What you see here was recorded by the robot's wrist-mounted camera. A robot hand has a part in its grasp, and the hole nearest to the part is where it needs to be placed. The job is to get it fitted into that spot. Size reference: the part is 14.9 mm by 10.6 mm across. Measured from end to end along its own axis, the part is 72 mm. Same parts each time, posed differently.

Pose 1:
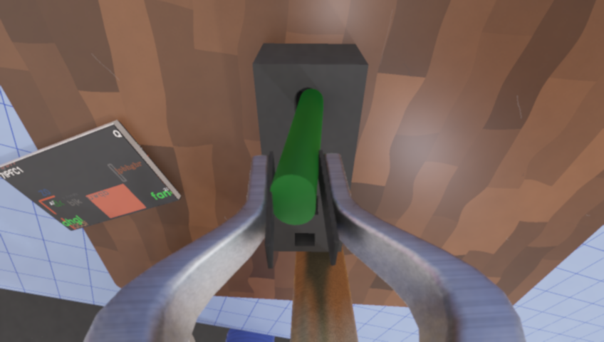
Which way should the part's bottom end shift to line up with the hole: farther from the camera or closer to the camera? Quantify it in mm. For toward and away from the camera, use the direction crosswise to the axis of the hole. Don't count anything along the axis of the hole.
0.6 mm farther

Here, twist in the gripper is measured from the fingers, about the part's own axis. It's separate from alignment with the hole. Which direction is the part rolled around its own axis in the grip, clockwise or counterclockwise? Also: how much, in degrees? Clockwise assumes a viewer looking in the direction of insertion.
2 degrees counterclockwise

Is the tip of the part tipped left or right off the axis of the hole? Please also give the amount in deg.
4 degrees right

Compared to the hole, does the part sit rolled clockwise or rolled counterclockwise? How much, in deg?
2 degrees counterclockwise

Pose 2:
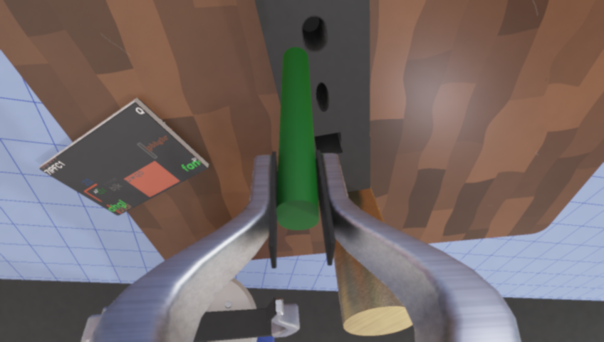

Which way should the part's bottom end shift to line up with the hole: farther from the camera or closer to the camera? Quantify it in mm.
2.8 mm closer

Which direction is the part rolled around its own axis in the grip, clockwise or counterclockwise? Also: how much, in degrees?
4 degrees counterclockwise

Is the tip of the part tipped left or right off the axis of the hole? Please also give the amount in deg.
4 degrees right

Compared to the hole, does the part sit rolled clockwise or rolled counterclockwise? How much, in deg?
6 degrees clockwise

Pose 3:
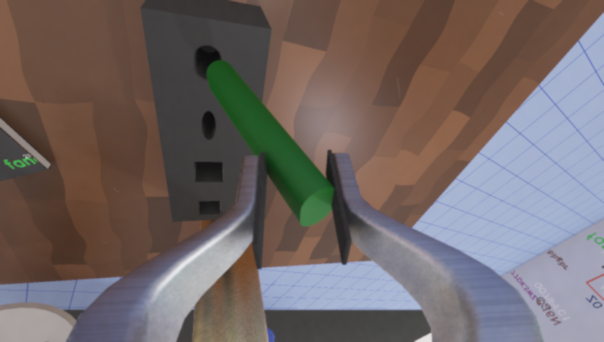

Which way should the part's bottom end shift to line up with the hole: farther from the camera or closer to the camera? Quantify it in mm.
1.2 mm farther

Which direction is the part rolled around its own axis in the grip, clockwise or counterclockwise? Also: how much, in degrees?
2 degrees clockwise

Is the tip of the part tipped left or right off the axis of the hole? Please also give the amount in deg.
18 degrees left

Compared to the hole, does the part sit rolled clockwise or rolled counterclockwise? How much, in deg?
12 degrees counterclockwise

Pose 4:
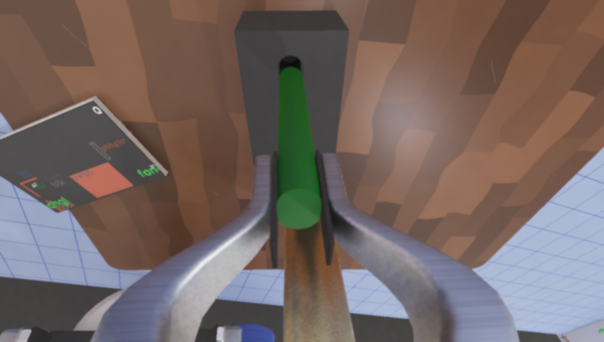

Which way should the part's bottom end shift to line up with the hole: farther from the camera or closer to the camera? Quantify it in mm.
0.0 mm

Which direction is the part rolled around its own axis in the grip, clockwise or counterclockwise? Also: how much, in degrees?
0 degrees

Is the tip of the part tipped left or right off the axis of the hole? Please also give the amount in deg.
0 degrees

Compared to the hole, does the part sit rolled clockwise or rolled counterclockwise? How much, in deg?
0 degrees
